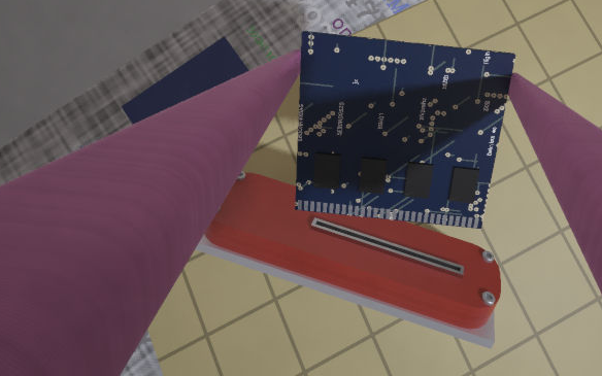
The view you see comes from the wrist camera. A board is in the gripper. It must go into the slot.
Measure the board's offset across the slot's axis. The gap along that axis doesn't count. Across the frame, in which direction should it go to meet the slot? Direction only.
right
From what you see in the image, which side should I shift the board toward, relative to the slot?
The right
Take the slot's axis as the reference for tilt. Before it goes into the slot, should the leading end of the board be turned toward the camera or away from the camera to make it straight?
away
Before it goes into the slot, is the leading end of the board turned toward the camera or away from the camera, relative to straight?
toward
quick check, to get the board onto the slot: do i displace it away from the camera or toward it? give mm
away from the camera, 24.4 mm
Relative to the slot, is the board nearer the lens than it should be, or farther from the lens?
Nearer
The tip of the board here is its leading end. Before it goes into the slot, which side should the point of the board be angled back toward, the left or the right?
It should be angled back toward the left.
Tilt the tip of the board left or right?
Left
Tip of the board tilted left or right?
Right
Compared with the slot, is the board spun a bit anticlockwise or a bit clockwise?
anticlockwise
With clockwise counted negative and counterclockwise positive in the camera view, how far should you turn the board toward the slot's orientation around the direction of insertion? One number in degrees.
-8°
